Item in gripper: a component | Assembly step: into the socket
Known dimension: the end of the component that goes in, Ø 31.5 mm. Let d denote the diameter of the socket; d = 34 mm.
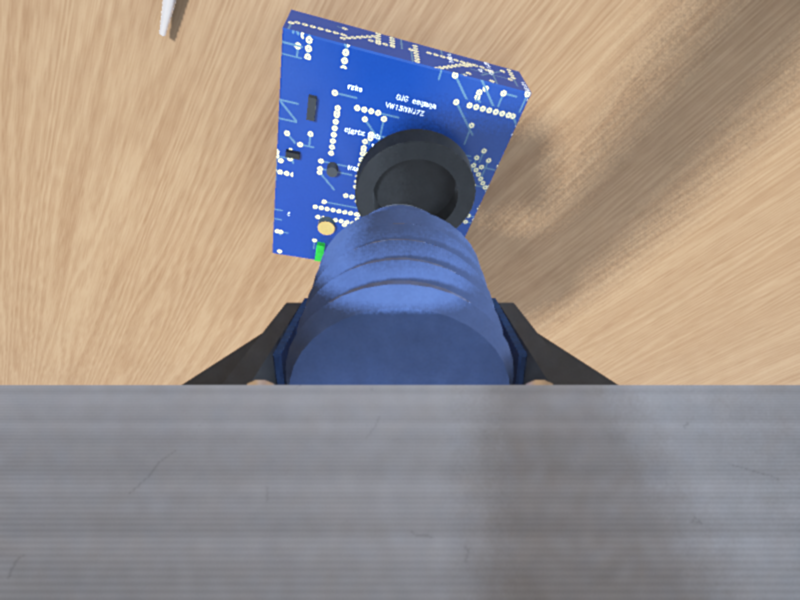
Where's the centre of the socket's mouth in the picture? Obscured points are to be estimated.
(415, 198)
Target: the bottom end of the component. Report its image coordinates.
(399, 246)
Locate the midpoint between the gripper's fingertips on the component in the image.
(400, 313)
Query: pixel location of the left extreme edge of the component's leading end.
(357, 249)
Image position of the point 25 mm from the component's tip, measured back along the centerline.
(399, 280)
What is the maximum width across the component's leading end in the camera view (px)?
85
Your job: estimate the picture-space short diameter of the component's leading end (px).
78
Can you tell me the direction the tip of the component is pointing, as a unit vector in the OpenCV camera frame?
[0.00, -0.52, 0.85]
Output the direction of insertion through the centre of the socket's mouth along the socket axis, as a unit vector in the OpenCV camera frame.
[-0.03, -0.74, 0.67]
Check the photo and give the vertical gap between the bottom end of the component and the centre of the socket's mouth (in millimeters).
29.1
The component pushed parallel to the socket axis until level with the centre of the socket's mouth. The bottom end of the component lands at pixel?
(397, 198)
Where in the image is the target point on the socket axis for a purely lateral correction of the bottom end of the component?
(420, 246)
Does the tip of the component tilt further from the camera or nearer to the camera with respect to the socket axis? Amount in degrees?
16° further
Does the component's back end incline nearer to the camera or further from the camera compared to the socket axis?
Nearer
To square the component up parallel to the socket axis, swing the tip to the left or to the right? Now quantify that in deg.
1° left
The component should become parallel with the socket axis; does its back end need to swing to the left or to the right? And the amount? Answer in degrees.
1° right
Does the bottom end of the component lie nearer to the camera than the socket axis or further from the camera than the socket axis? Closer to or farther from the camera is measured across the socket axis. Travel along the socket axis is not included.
Nearer
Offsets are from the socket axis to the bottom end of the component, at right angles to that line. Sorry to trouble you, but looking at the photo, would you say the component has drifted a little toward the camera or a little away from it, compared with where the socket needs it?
toward
